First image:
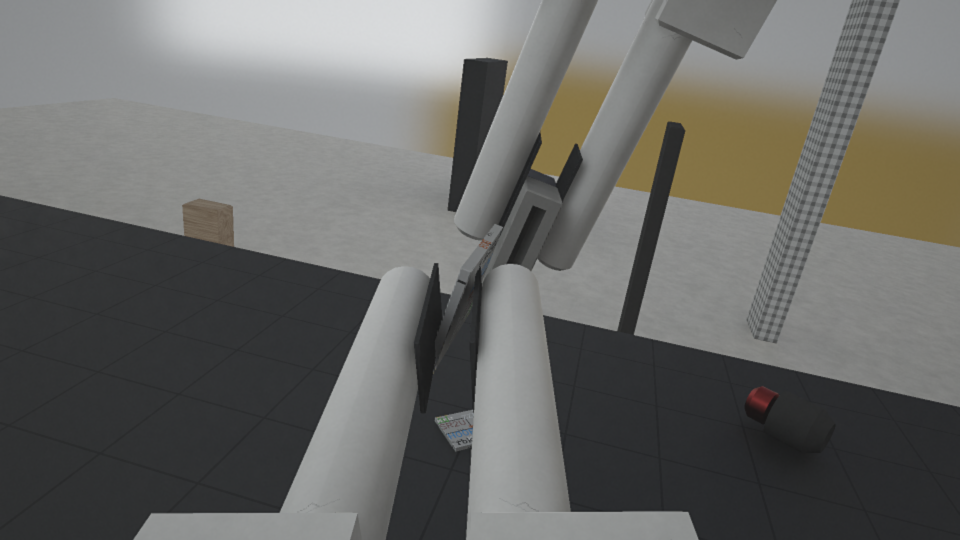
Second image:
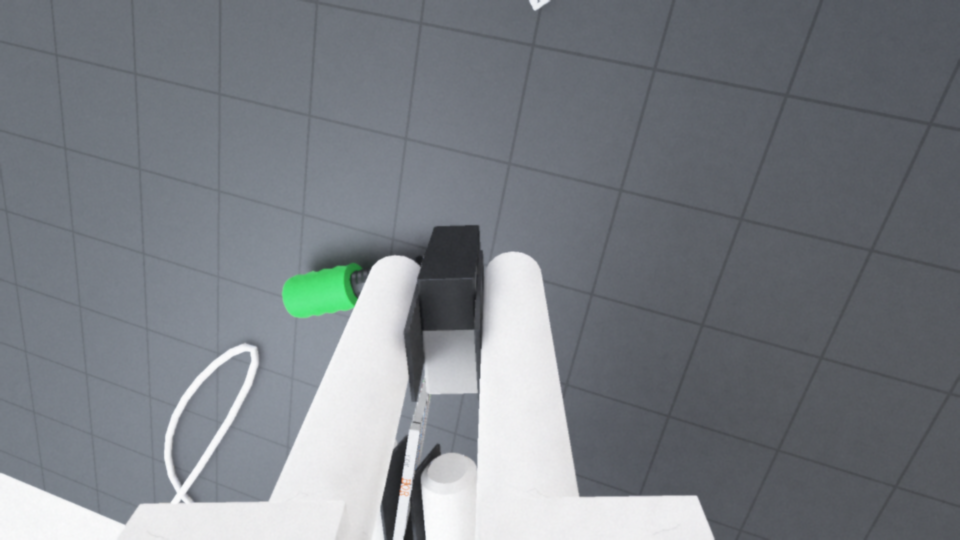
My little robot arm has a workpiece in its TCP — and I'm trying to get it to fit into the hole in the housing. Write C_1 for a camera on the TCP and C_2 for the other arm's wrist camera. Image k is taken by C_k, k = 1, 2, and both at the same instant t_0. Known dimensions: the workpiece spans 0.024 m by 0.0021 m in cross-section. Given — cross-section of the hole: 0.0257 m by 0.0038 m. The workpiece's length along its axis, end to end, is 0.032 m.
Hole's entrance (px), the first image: [519, 251]
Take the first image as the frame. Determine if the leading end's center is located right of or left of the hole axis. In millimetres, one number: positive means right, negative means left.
-9.5
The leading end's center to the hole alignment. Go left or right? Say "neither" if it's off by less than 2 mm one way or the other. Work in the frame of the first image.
Right
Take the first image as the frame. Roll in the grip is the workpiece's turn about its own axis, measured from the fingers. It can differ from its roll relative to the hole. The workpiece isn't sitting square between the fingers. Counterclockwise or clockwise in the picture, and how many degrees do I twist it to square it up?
Counterclockwise, 22°
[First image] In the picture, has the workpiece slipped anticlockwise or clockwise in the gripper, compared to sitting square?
clockwise
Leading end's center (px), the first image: [482, 269]
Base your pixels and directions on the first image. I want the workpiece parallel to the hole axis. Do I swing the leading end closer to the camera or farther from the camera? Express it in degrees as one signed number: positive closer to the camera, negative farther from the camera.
5
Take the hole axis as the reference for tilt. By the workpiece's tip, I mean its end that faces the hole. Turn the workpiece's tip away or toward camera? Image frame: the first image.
toward
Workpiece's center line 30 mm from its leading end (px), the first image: [448, 319]
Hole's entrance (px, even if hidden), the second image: [458, 352]
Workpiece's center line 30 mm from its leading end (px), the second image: [407, 499]
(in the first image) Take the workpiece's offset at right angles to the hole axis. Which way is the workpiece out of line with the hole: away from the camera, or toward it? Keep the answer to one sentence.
It is out of line toward the camera.
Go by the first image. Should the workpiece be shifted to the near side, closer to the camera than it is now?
No
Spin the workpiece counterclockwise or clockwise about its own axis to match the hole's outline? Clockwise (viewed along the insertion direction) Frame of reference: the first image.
Clockwise
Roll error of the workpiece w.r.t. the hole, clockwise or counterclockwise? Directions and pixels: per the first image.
Counterclockwise
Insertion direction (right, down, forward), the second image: [-0.04, -0.93, -0.36]
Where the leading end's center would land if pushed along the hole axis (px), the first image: [483, 248]
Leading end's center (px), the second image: [423, 398]
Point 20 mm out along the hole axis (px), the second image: [463, 429]
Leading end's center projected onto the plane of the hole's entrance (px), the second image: [418, 347]
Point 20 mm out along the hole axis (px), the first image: [522, 283]
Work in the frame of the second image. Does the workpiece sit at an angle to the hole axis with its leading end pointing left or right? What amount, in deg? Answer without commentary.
Right, 12°
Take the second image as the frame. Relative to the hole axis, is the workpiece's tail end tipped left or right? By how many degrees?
Left, 12°
